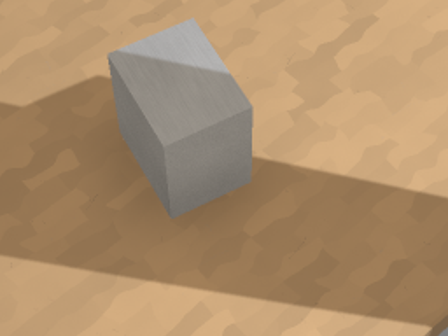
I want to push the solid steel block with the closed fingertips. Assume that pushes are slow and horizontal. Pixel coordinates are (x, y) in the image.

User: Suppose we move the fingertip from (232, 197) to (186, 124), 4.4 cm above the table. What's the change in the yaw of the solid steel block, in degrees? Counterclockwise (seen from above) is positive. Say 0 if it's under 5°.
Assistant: 0
